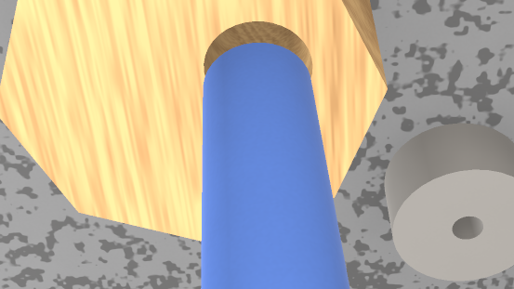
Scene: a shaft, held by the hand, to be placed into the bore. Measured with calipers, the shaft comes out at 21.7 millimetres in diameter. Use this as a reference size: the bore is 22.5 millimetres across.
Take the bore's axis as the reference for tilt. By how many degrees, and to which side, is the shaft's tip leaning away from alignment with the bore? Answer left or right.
4 degrees, left
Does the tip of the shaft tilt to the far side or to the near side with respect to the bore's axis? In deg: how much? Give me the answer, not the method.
0°
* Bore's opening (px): (258, 68)
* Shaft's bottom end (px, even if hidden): (257, 83)
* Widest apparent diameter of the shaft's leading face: 87 px
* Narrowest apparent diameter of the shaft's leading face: 72 px
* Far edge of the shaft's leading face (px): (256, 118)
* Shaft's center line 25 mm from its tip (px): (264, 163)
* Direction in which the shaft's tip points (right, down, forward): [-0.09, -0.52, 0.85]
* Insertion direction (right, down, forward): [-0.02, -0.52, 0.85]
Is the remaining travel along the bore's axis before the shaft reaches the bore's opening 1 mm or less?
No
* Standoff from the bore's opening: 0.53 cm
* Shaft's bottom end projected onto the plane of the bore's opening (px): (257, 68)
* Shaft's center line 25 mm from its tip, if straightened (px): (254, 163)
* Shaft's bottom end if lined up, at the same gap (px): (257, 82)
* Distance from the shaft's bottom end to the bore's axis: 0.02 cm
